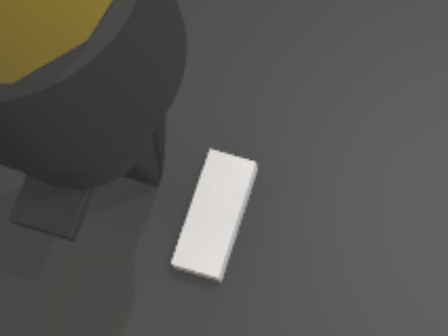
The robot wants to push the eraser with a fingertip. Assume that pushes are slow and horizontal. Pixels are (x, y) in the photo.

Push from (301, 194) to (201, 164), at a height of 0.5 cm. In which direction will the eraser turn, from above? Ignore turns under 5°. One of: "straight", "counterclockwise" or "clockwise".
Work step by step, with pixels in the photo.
In the photo, it goes mostly left.
The center of mass is at (215, 215).
The push's line passes above the center of mass.
Pushing left, above the center of mass, turns it counterclockwise.
Answer: counterclockwise
